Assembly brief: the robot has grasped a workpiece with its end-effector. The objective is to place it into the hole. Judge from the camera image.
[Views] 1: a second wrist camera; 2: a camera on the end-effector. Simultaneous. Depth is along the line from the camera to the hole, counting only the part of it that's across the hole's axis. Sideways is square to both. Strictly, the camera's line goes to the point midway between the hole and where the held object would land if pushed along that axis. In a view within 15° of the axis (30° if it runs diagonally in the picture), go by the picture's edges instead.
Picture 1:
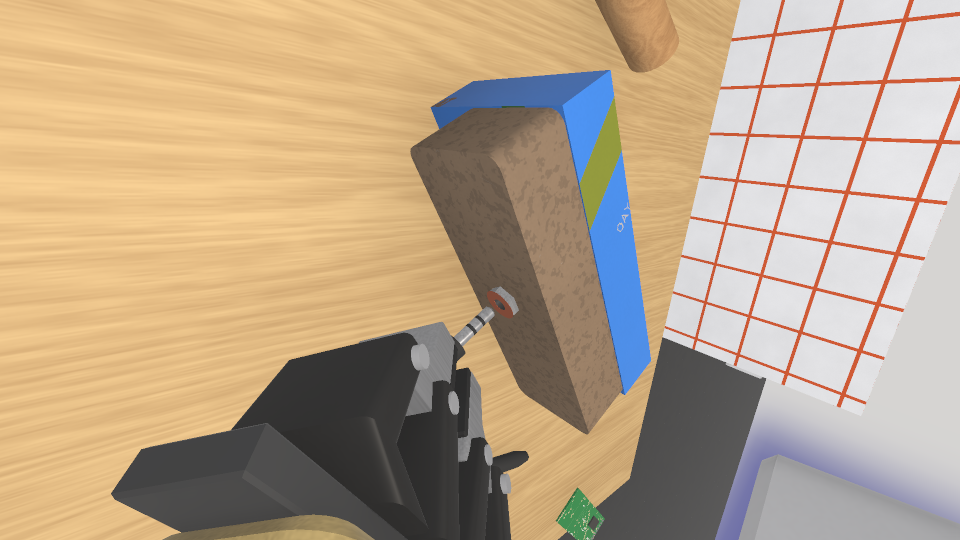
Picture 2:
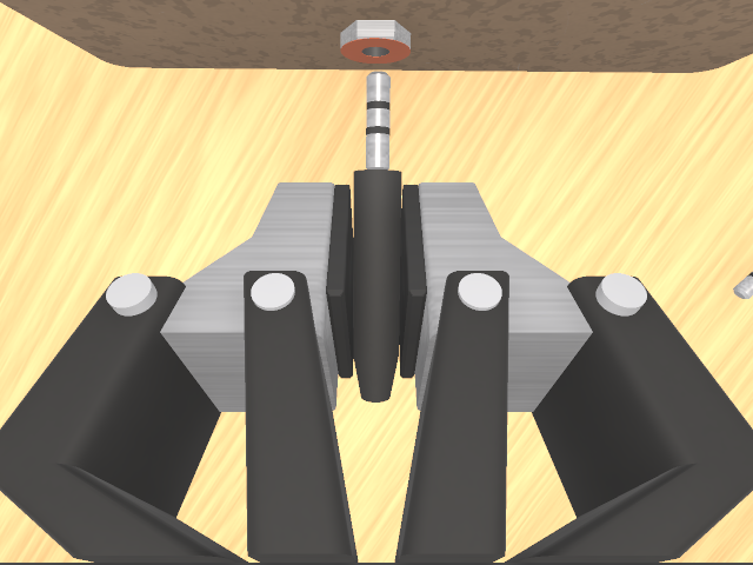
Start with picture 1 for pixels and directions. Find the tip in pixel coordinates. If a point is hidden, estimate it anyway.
(491, 310)

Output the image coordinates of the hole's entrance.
(499, 304)

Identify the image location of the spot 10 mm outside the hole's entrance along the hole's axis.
(475, 328)

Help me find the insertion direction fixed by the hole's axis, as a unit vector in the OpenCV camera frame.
[0.68, -0.61, 0.40]

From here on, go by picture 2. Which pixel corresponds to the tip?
(378, 73)

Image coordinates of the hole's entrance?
(375, 51)

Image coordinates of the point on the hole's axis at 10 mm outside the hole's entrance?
(375, 124)

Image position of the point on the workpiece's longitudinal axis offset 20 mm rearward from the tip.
(377, 212)

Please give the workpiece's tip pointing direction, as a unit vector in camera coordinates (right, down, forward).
[0.01, -0.99, -0.14]

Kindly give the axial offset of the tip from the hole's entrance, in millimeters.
3

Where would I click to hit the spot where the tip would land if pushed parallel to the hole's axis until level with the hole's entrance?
(378, 54)

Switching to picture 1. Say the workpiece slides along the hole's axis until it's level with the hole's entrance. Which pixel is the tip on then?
(497, 304)

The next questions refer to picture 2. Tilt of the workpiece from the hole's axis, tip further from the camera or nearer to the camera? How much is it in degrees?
0 degrees

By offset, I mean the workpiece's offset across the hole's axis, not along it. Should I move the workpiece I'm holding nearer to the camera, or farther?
I should move it nearer.

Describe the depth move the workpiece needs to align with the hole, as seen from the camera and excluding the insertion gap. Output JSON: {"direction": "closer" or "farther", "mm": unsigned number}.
{"direction": "closer", "mm": 1}

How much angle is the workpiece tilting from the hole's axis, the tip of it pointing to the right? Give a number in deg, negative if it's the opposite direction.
0

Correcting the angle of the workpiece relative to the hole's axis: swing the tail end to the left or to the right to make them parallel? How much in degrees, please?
0 degrees
